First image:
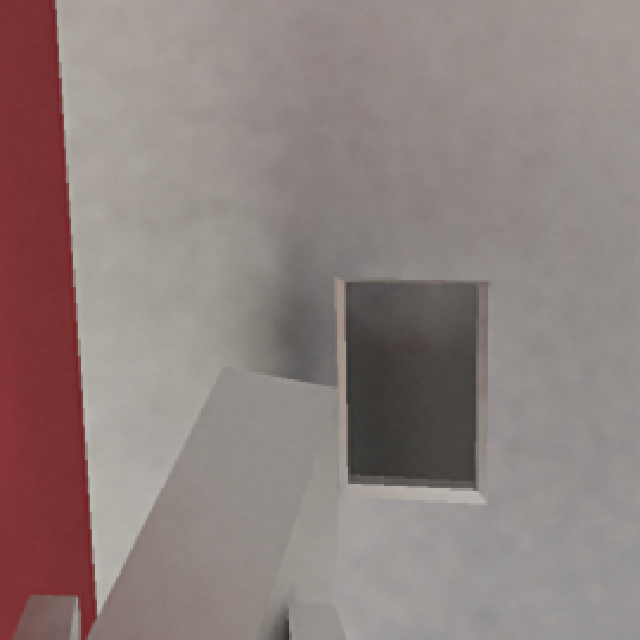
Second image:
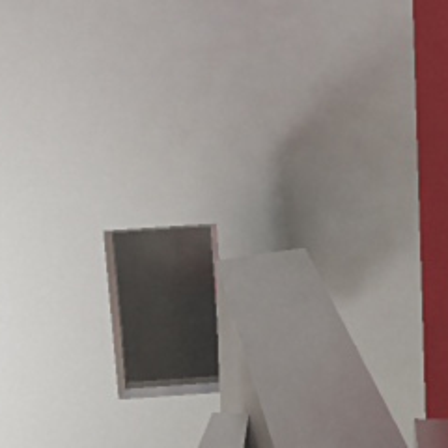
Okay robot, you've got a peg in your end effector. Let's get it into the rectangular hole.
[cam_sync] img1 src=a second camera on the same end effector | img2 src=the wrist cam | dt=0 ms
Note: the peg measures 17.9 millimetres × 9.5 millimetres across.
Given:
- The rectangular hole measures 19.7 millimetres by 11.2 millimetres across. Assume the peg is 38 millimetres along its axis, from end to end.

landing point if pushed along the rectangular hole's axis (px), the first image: (286, 410)
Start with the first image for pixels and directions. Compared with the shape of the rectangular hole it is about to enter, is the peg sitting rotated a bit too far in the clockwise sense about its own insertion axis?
Yes
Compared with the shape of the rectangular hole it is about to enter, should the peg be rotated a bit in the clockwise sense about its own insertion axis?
No
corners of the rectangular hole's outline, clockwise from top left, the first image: (344, 285), (479, 289), (478, 496), (348, 488)
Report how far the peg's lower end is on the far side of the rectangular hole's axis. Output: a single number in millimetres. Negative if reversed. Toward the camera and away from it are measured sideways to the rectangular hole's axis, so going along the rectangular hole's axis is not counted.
2
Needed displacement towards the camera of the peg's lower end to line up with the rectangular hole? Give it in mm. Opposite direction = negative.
2
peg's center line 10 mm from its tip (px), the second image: (281, 386)
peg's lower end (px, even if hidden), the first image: (283, 464)
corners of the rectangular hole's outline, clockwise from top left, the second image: (110, 236), (210, 229), (221, 386), (124, 393)
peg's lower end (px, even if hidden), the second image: (260, 328)
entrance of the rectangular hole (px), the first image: (412, 392)
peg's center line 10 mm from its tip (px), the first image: (251, 550)
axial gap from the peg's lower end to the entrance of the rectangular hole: 7 mm
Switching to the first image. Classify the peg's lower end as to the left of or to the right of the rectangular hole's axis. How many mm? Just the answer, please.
11 mm left
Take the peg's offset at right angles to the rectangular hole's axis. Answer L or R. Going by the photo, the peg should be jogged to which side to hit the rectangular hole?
R
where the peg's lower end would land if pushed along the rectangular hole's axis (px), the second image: (260, 287)
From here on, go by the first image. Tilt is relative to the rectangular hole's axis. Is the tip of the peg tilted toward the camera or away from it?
toward
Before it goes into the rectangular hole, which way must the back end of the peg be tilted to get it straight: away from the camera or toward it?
The back end must be tilted 2° toward the camera.
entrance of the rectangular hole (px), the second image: (166, 312)
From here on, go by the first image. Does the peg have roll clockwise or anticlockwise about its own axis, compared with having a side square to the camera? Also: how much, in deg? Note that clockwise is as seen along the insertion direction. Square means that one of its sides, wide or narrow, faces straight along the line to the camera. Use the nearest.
17 deg anticlockwise
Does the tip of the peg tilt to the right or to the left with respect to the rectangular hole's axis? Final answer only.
right
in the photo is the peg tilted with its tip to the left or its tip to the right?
right
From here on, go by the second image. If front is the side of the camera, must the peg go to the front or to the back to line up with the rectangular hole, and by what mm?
To the back, 4 mm.
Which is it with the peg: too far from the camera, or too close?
Too close to the camera, 4 mm.
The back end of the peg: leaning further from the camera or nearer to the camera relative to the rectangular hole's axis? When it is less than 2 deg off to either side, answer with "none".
nearer
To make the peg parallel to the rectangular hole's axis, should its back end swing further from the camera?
yes
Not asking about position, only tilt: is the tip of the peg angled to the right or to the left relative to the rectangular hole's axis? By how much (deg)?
11 deg left
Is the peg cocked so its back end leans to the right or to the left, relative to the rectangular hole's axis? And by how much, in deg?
11 deg right
